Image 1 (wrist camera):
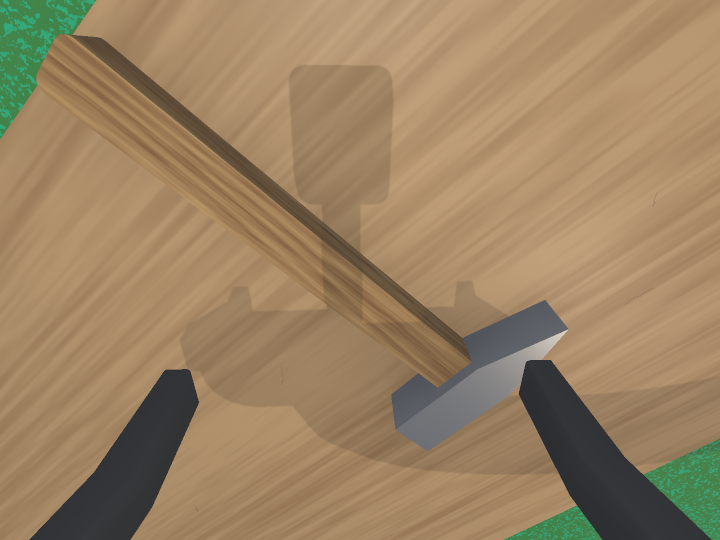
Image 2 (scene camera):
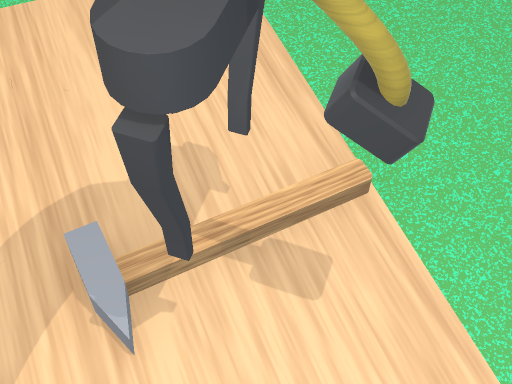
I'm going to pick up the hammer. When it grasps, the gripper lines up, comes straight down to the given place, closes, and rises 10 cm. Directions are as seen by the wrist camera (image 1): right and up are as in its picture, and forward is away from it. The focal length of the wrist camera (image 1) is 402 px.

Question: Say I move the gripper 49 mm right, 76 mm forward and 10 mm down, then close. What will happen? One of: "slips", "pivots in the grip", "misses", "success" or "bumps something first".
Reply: success

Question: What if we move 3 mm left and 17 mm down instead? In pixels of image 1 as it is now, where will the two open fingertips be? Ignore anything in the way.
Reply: (185, 450) and (512, 441)

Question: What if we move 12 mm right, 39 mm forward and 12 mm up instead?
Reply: (272, 321) and (511, 315)
